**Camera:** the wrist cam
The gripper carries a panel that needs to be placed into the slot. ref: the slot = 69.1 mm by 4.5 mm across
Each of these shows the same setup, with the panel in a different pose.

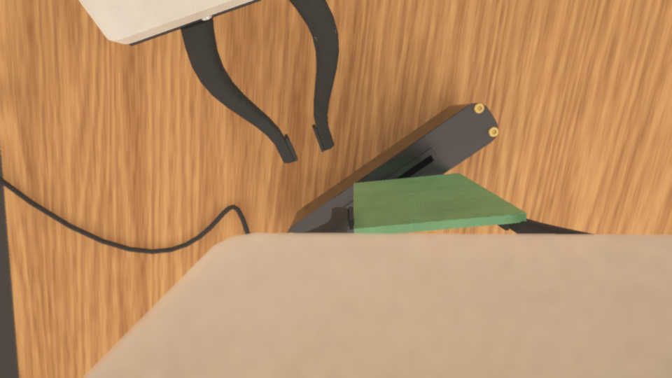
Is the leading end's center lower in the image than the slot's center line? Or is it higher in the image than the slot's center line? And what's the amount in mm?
5.5 mm higher
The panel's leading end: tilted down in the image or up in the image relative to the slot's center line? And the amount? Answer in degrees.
1 deg up
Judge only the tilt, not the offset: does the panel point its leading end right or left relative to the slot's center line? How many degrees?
2 deg right
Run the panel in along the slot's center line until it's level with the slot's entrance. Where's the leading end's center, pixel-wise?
[404, 178]

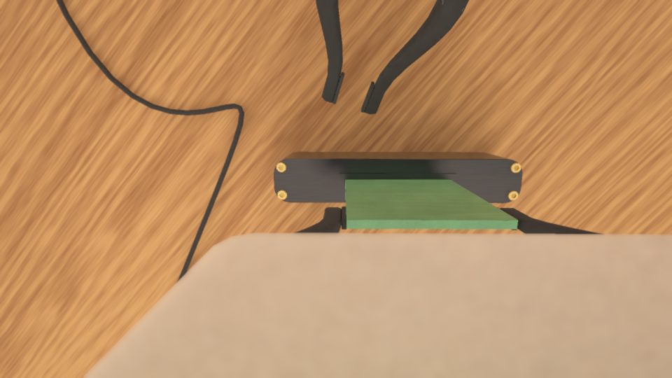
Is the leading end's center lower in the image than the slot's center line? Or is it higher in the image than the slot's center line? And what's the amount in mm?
0.0 mm
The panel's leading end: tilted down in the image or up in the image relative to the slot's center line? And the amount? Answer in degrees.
0 deg
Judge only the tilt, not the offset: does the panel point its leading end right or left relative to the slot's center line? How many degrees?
0 deg
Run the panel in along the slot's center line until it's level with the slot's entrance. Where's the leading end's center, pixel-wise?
[397, 182]

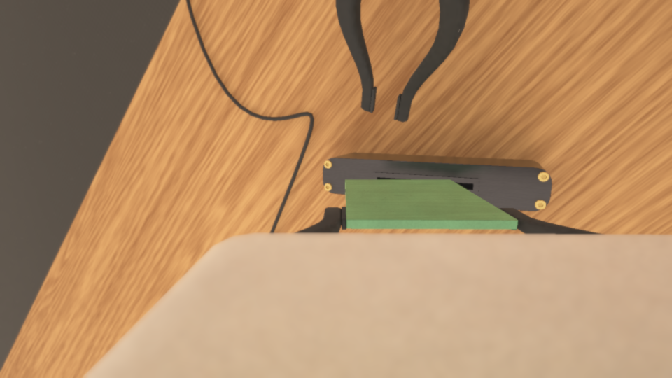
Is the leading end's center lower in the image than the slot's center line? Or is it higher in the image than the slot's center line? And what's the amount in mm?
5.4 mm higher
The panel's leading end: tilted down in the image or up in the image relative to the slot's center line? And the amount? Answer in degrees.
0 deg
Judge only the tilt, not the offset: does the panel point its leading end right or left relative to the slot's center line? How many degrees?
22 deg left
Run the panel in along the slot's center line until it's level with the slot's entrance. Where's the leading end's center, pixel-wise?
[408, 175]

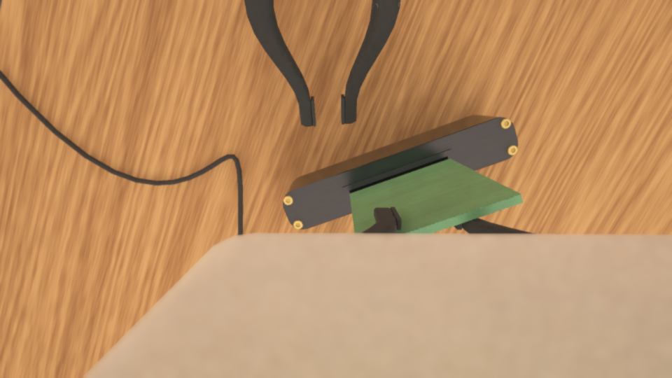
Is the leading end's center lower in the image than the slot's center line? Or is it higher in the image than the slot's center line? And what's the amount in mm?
0.1 mm lower
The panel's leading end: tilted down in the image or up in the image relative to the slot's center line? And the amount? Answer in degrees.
0 deg
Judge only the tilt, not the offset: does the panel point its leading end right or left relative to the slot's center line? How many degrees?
0 deg
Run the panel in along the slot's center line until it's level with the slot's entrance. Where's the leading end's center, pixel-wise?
[398, 176]

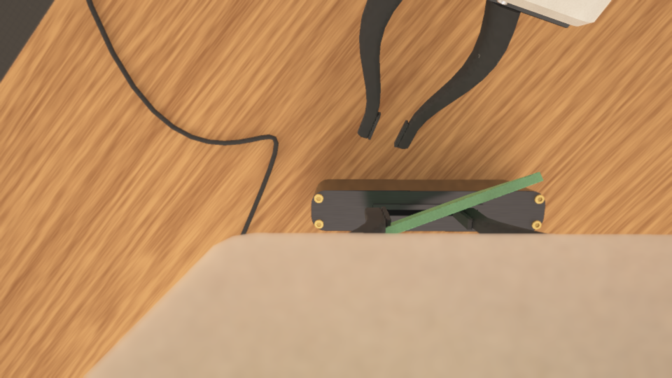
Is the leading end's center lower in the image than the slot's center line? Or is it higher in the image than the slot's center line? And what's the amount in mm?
2.2 mm higher
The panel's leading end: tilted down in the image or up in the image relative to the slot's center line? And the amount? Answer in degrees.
18 deg down
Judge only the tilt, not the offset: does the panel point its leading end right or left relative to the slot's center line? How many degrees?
2 deg right
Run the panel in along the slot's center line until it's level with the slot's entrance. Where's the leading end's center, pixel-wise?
[416, 209]
